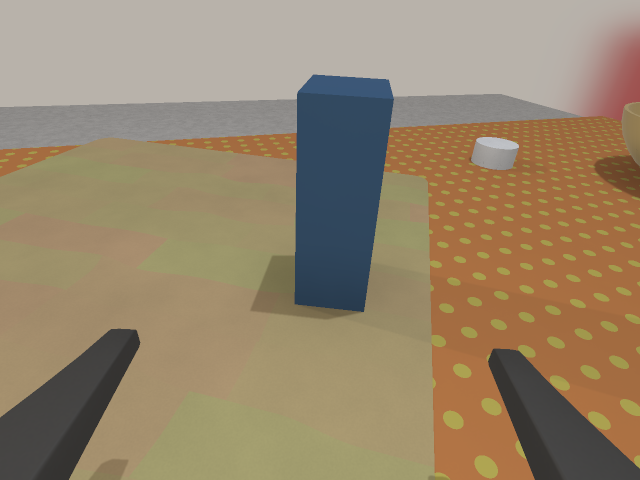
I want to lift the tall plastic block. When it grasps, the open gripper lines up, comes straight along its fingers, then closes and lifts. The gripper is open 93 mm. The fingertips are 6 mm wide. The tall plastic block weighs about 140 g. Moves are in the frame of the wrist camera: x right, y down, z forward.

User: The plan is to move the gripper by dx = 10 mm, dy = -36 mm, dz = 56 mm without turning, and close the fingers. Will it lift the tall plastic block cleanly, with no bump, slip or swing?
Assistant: No.
